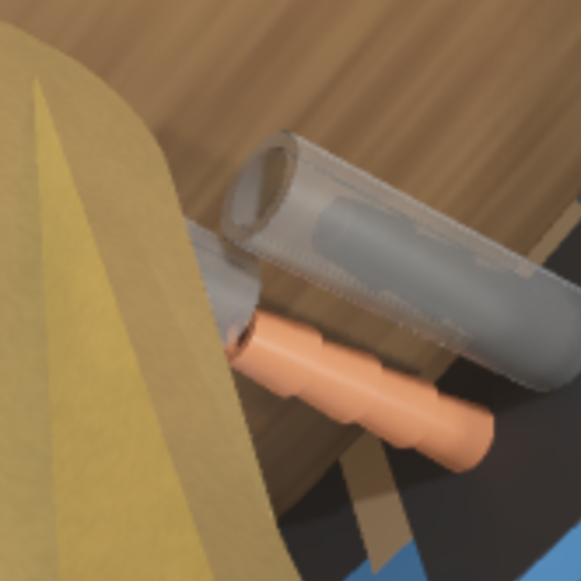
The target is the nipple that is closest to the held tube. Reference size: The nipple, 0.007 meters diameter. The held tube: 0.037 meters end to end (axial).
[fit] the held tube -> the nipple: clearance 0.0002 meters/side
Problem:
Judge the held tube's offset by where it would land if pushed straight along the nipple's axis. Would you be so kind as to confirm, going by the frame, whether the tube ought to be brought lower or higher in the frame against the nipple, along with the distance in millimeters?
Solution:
Lower, 1.8 mm
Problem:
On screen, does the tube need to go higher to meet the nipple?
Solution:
No
